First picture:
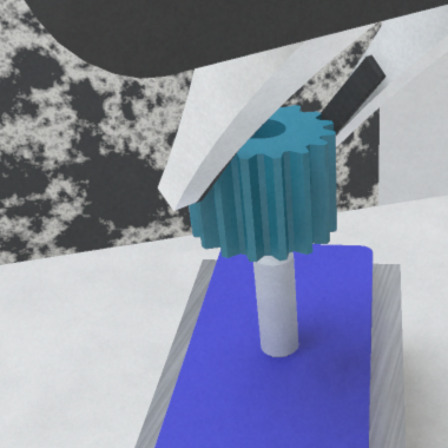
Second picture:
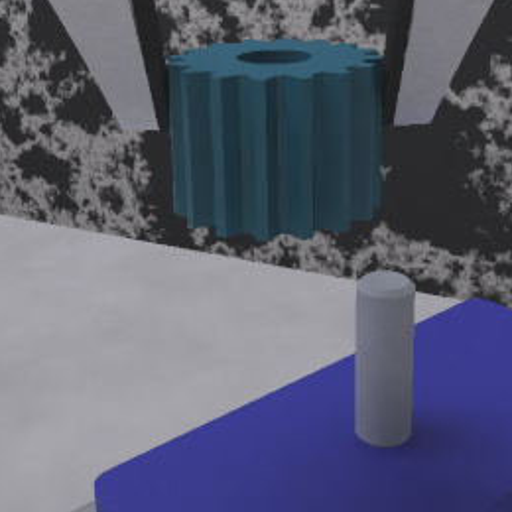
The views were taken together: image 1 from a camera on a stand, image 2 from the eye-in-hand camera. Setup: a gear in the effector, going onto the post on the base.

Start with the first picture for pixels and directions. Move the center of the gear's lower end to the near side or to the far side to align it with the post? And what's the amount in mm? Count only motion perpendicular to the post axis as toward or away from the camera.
Far side, 29.5 mm

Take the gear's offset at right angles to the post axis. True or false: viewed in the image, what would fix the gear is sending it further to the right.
True

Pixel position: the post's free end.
[273, 251]

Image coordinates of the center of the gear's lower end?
[265, 226]

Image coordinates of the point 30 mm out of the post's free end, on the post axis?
[265, 150]

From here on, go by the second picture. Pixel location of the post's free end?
[385, 280]

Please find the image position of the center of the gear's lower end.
[276, 202]

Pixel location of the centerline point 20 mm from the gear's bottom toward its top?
[274, 80]

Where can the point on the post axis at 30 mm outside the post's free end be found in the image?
[388, 128]

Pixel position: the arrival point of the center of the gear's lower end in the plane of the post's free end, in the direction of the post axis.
[279, 335]

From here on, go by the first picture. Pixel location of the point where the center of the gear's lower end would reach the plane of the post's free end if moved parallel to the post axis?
[272, 310]
